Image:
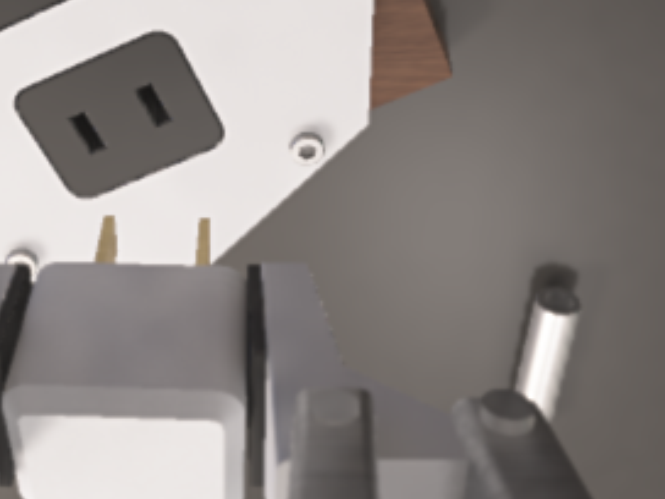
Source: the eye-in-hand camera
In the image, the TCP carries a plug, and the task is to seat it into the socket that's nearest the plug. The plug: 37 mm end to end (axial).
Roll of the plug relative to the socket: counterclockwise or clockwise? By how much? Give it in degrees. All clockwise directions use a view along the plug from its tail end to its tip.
clockwise, 25°
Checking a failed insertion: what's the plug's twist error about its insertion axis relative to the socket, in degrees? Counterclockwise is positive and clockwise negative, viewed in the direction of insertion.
-25°
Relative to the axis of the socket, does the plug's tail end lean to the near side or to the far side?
far side
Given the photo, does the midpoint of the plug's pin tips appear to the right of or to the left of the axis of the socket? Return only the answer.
right
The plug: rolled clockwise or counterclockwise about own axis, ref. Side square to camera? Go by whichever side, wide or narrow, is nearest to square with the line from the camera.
counterclockwise
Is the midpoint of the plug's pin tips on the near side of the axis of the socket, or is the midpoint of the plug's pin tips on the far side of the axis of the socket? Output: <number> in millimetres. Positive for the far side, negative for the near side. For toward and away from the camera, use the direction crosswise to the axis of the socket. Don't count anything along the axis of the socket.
-5
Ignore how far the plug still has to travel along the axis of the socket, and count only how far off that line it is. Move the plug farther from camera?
Yes
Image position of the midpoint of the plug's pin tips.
(158, 232)
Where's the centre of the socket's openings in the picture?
(120, 119)
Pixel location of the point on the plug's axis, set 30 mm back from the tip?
(132, 412)
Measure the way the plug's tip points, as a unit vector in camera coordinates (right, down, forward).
[0.04, -0.60, 0.80]
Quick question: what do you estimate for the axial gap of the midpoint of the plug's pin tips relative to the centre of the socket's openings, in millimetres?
39 mm
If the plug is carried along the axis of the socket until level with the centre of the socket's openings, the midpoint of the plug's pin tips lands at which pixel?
(166, 96)
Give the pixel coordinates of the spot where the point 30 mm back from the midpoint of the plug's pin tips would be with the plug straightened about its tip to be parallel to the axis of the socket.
(148, 394)
